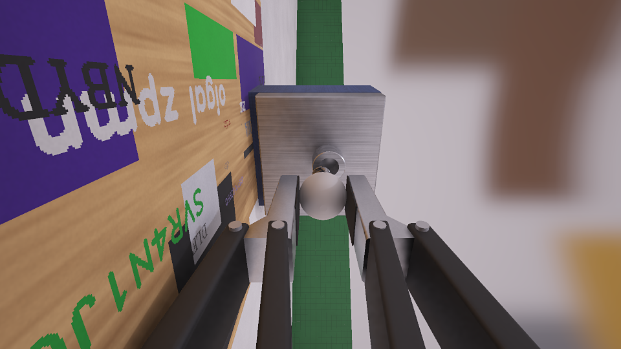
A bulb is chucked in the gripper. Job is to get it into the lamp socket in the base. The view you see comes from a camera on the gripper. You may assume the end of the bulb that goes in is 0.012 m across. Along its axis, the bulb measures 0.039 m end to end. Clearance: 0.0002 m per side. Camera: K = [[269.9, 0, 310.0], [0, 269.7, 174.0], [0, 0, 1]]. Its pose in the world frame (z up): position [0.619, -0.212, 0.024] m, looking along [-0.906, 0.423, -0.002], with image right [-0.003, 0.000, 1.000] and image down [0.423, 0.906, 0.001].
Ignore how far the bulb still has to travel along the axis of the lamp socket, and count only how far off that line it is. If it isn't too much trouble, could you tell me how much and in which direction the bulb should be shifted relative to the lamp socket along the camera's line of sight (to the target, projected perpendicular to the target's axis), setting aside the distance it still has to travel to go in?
3.8 mm toward the camera

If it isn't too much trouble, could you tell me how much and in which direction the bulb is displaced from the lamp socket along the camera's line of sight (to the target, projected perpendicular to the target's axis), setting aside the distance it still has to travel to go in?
3.8 mm away from the camera

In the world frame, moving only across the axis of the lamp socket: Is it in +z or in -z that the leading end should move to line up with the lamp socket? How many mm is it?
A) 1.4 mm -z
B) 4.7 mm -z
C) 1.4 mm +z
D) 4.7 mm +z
D

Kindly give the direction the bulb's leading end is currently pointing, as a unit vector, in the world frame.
[-1.00, 0.02, 0.01]

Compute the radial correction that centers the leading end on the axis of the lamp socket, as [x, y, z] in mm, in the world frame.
[0.0, -4.4, 4.7]

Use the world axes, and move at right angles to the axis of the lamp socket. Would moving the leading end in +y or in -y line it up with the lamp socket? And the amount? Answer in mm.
-y, 4.4 mm

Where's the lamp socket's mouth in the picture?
(328, 167)

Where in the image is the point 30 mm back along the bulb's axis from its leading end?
(322, 198)

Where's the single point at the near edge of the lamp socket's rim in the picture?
(327, 157)

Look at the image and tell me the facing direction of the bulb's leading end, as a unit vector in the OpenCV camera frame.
[0.01, -0.41, 0.91]

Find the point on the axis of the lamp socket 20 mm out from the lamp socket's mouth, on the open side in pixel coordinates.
(331, 181)

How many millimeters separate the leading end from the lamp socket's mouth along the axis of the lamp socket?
1.6 mm

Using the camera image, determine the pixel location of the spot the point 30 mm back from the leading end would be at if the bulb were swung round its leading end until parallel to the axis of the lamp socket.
(323, 199)

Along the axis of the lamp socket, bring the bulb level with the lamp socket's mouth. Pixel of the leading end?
(321, 173)
